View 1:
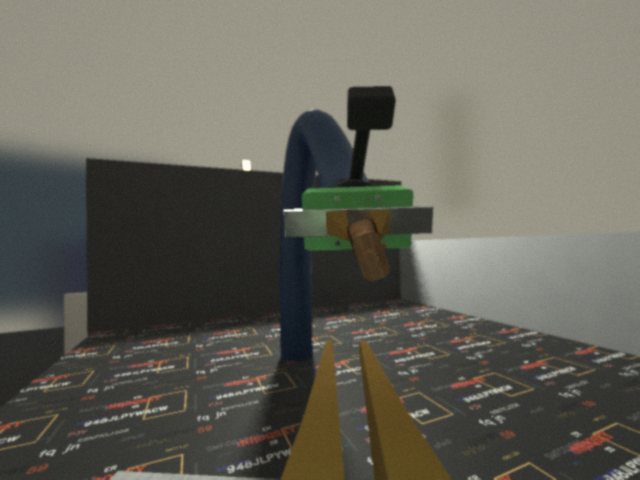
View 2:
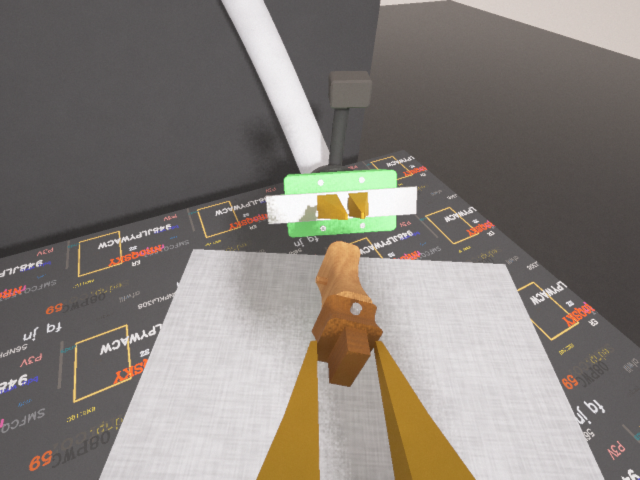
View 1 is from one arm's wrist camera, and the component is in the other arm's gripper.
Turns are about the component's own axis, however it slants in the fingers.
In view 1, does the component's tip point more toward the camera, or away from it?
Toward
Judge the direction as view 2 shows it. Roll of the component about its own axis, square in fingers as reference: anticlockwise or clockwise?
Clockwise
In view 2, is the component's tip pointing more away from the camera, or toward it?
Away
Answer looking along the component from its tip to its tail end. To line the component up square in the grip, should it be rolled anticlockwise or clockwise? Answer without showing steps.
Clockwise
